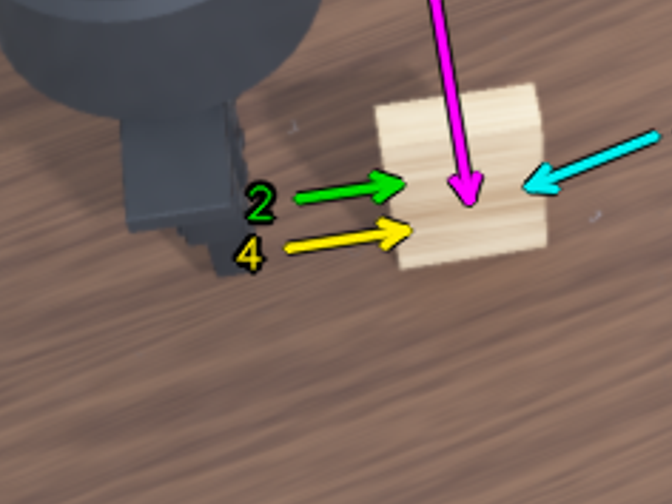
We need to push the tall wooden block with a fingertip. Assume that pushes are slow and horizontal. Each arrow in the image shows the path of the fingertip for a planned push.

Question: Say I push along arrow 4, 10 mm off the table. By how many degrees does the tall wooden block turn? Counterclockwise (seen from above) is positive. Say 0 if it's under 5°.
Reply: 0
